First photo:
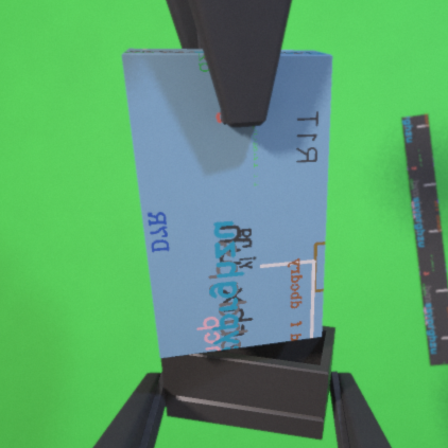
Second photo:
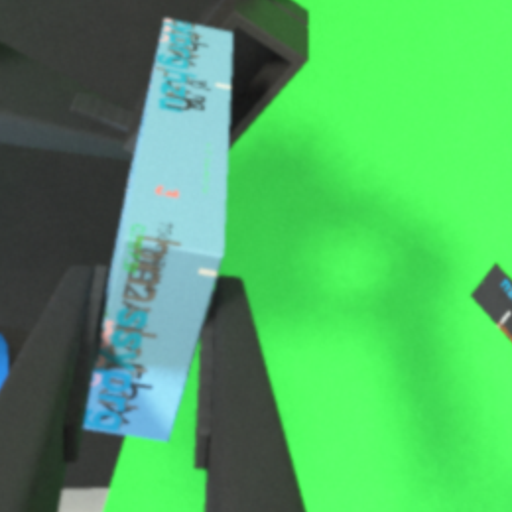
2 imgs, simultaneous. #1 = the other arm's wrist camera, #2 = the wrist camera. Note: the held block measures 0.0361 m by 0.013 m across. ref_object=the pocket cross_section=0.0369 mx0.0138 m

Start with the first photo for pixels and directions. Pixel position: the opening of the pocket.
(252, 337)
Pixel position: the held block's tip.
(240, 331)
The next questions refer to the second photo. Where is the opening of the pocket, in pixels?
(212, 106)
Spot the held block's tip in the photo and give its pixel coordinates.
(179, 104)
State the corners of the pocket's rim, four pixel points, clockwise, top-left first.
(236, 25), (292, 63), (190, 180), (136, 147)
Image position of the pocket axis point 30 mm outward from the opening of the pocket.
(196, 198)
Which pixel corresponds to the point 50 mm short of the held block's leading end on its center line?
(155, 285)
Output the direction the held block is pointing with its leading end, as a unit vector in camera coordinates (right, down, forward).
[0.00, -0.45, 0.89]
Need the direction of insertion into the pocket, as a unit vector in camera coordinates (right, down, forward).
[0.05, -0.46, 0.89]
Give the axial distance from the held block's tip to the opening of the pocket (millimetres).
7.6 mm
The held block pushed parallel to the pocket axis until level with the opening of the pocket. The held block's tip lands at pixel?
(184, 84)
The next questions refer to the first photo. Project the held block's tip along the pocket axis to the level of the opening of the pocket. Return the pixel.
(240, 356)
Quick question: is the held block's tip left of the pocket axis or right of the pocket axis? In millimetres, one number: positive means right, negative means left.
-2.8
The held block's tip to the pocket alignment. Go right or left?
right
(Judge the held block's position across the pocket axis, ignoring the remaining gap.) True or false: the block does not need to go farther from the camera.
False
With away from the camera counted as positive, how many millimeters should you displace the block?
7.1 mm
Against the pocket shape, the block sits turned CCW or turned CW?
CCW
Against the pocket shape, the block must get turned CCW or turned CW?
CW
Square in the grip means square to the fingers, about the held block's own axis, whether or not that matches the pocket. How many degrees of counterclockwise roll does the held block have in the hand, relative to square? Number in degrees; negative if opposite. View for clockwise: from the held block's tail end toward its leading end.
-8
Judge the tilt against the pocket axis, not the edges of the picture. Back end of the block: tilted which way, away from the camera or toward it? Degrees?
Away from the camera, 3°
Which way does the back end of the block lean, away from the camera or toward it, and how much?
Away from the camera, 3 degrees.
